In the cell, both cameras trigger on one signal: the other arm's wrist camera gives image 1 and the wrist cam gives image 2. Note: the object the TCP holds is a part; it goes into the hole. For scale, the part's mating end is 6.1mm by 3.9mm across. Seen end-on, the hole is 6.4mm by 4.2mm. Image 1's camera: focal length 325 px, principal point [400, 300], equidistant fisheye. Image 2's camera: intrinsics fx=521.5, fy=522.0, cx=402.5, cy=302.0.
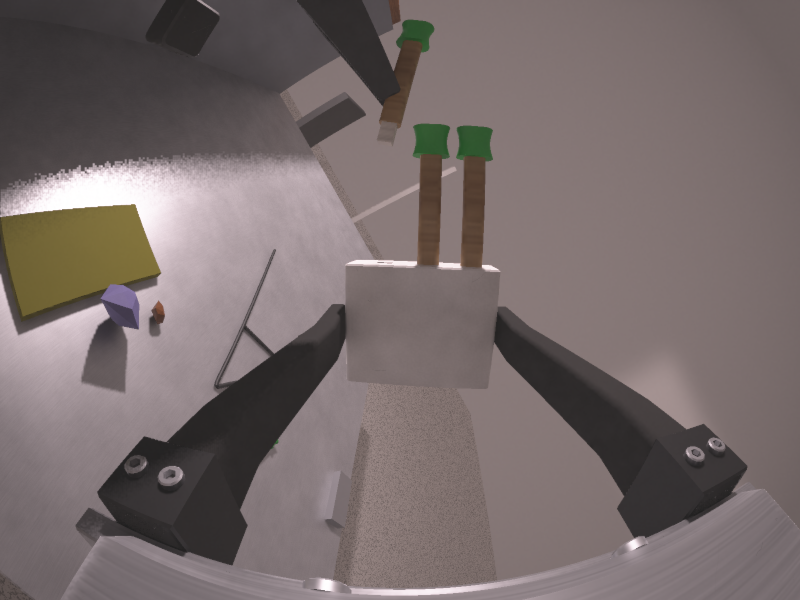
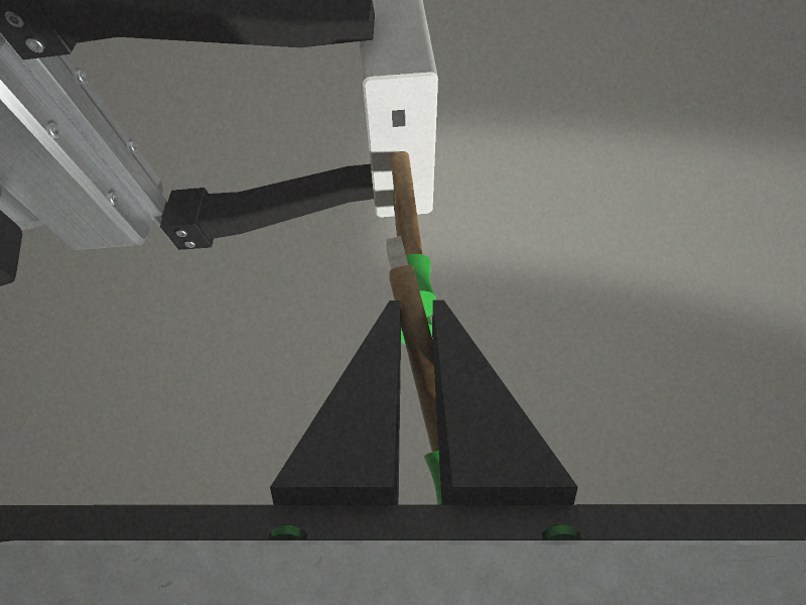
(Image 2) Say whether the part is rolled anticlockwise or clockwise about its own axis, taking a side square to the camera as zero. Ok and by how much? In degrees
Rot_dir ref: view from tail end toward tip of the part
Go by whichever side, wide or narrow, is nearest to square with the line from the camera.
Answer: clockwise, 7 degrees
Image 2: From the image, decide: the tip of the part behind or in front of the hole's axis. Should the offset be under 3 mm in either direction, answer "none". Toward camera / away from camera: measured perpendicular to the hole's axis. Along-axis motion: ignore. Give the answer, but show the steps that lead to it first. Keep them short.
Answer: Image 2: tip at [393, 242], hole at [398, 118]
Image 1: tip at [384, 143], hole at [384, 262]
Let g be the gap along the axis, d the offset away from image 2's camera, and s the offset to the right in image 2
s ≈ -5.5 mm
In image 2 it looks 30.3 mm out along the axis: 0.64 g + 0.77 d + 0.02 s = 30.3
In image 1 it looks 48.1 mm out along the axis: 1.0 g - 0.01 d + 0.09 s = 48.1
Solving: g = 48.6 mm, d = -0.9 mm
Answer: none
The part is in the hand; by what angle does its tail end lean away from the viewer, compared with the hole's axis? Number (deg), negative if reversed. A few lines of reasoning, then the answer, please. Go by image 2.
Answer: If it were straight, the part would be seen about 52° from end-on
It's seen about 63° from end-on
Its tail end leans 63 - 52 = 11° away from the viewer, so its tip points toward the viewer
Answer: 11
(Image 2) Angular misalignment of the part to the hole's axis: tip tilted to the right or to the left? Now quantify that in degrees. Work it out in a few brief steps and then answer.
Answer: Tip at [393, 242]
30 mm back along its center line: [420, 350]
If it were straight, that would be at [403, 345]
The difference has a component of 16.6 px to the right
At about 4.21 px/mm, that's 16.6 / 4.21 = 3.9 mm
Its tail end leans asin(3.9 / 30) = 7° that way, so its tip points to the left
Answer: left, 7 degrees
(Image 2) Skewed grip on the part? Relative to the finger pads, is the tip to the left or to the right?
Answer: left
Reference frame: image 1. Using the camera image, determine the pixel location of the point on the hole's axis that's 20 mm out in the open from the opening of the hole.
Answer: [386, 214]
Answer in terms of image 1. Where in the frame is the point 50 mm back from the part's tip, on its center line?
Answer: [410, 50]
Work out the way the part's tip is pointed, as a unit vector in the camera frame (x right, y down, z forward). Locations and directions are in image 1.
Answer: [-0.22, 0.97, 0.08]
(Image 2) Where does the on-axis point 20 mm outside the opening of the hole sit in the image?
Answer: [404, 164]
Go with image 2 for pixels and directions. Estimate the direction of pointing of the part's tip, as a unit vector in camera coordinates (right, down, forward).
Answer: [-0.23, -0.91, 0.35]
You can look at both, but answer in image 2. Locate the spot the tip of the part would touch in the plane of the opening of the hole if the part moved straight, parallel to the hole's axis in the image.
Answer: [380, 118]
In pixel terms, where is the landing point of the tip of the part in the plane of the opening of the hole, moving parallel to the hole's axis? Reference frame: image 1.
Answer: [381, 263]
